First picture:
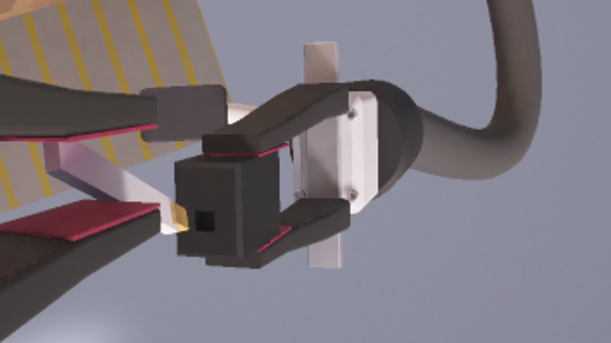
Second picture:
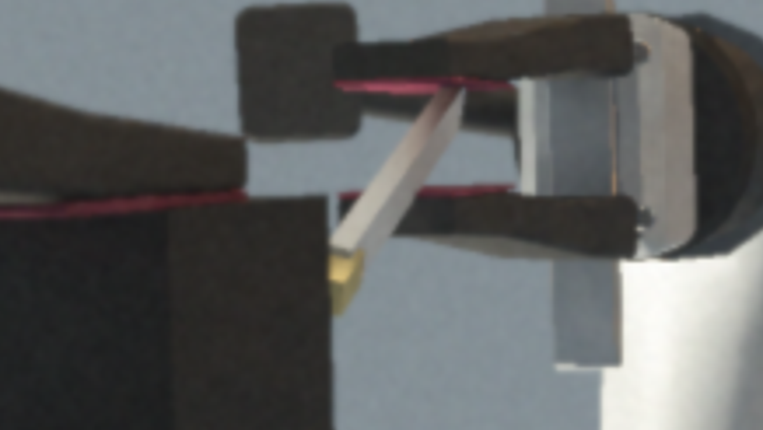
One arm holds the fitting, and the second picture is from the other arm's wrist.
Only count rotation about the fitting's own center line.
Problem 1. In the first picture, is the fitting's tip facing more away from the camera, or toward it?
Away
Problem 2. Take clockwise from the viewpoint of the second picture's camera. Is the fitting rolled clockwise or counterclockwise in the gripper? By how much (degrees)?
16° clockwise
